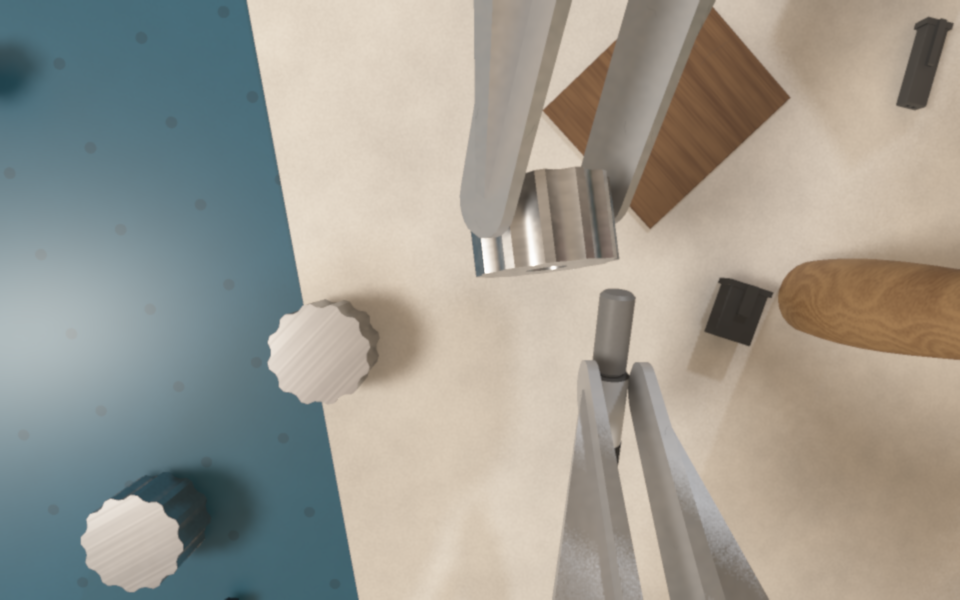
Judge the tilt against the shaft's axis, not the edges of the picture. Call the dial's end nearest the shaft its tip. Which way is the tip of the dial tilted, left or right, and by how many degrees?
Right, 13 degrees

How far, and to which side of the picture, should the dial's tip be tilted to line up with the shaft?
13° to the left

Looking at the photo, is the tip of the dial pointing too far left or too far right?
It's pointing too far right.

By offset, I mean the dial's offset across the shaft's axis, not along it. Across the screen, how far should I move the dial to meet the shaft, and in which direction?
16.4 mm to the right

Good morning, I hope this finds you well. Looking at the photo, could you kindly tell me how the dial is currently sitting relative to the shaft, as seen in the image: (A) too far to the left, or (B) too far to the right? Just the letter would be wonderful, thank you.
A

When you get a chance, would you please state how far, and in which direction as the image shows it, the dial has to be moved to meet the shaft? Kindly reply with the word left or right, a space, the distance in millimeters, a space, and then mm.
right 16.4 mm

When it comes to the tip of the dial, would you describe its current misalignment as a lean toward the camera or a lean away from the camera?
Toward

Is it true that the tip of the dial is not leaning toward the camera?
No

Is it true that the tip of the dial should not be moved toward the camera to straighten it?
Yes

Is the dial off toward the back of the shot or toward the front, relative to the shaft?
Toward the front

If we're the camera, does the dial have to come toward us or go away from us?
away from us

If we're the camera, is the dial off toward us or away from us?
toward us
